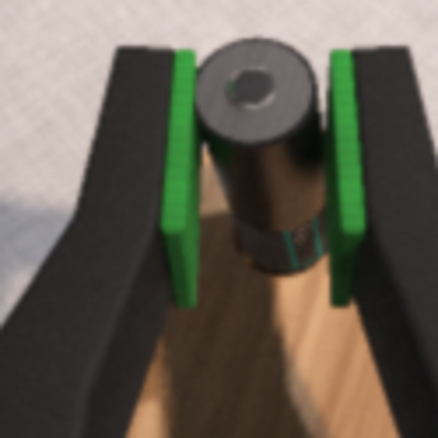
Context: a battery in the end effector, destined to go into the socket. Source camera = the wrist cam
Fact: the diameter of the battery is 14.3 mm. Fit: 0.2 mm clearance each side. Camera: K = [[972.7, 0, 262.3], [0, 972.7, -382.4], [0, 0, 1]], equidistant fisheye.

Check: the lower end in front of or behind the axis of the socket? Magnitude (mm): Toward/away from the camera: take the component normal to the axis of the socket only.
0.2 mm in front
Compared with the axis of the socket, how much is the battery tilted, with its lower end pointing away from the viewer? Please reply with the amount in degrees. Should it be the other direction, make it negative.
+9
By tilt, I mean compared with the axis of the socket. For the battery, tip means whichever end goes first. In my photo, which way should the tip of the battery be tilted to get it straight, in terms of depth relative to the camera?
Toward the camera
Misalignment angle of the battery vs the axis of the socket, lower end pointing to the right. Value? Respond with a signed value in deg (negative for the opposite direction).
+7
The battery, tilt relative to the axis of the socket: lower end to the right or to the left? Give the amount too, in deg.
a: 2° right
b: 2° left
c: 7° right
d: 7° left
c
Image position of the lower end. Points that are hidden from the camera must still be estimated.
(287, 231)
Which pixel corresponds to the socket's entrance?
(281, 235)
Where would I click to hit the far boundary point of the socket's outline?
(288, 196)
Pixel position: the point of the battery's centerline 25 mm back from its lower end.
(273, 172)
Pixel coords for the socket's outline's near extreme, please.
(273, 276)
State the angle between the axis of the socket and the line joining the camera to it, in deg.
26
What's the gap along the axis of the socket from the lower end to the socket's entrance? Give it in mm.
2.3 mm
